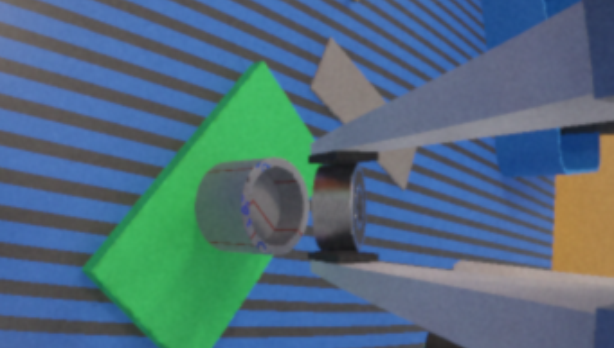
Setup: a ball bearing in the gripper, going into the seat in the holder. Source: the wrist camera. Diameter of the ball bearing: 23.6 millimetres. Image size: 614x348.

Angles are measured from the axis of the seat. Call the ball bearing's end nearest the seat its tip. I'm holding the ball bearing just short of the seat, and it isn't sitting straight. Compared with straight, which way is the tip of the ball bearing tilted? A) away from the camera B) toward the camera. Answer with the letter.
B
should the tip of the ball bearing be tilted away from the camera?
yes
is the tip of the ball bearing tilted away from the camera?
no
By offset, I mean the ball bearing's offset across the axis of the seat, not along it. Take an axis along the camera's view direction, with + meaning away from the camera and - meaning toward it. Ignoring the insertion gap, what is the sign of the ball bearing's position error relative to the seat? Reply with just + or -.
-
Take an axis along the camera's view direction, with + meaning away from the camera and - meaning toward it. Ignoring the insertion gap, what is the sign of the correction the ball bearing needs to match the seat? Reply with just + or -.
+
